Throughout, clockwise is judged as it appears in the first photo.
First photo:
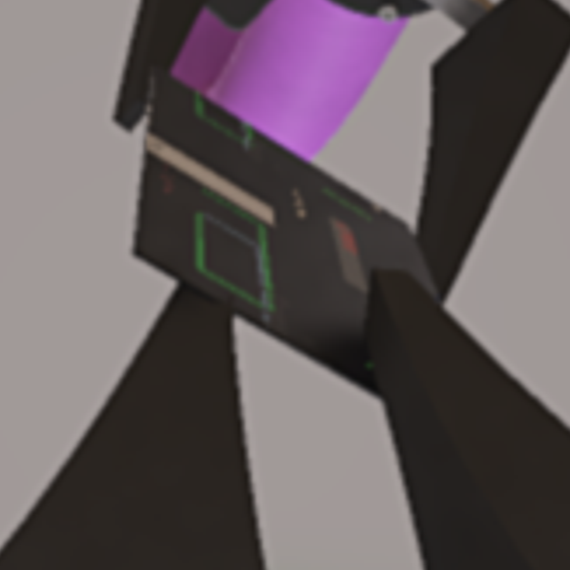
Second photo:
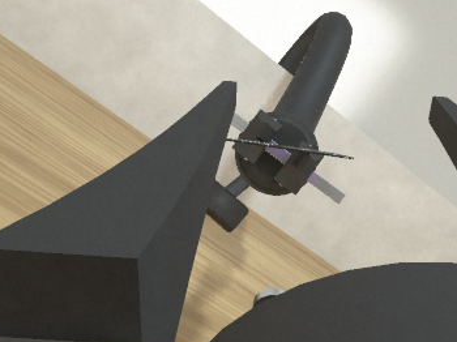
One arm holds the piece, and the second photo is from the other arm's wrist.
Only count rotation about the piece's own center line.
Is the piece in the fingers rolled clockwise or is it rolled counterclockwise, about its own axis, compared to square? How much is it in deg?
28° clockwise
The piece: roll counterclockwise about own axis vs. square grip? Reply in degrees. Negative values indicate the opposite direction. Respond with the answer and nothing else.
-28
